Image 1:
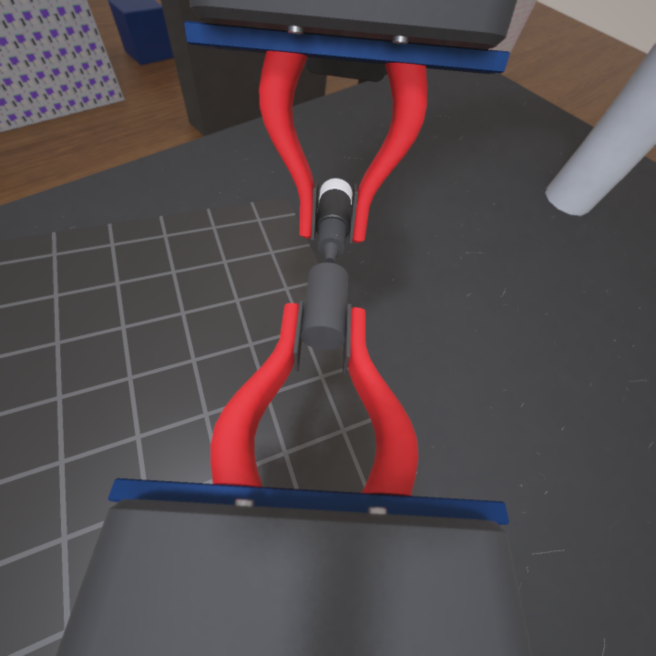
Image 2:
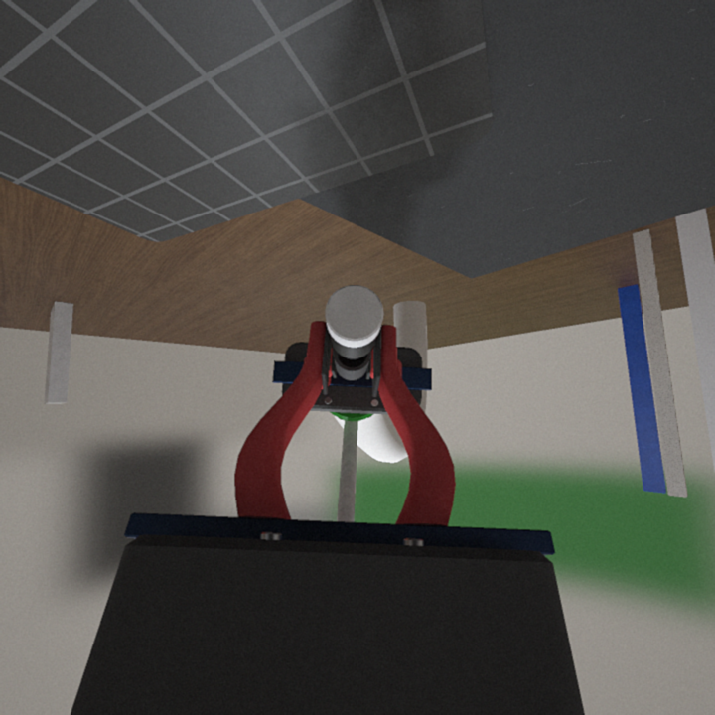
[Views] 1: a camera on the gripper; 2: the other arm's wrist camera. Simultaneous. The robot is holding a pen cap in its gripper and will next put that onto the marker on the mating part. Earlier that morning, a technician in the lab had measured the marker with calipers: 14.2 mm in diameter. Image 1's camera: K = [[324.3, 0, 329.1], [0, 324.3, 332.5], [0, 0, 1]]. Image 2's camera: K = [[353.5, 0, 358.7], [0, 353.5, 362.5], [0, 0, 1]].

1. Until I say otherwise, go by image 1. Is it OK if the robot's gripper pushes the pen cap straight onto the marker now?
Yes. It's lined up and straight, so push it straight on.

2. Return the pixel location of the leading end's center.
[328, 276]

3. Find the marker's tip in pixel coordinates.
[329, 261]

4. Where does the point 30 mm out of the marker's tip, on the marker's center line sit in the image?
[325, 313]

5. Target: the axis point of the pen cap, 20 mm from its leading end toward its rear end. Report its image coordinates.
[325, 312]

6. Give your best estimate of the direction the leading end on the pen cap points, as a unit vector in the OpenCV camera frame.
[0.07, -0.85, 0.53]

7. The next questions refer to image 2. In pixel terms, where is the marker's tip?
[352, 348]

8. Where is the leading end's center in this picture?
[352, 352]

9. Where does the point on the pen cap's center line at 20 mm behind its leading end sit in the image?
[351, 360]

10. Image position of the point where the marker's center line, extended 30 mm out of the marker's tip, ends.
[351, 360]

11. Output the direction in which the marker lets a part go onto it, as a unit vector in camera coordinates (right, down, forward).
[0.03, -0.17, -0.98]

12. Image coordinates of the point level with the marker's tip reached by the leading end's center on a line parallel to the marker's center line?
[352, 348]

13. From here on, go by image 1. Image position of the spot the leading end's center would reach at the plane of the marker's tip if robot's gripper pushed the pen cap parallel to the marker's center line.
[329, 261]

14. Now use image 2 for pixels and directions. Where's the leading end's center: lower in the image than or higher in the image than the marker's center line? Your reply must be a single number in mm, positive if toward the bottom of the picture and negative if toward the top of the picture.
0
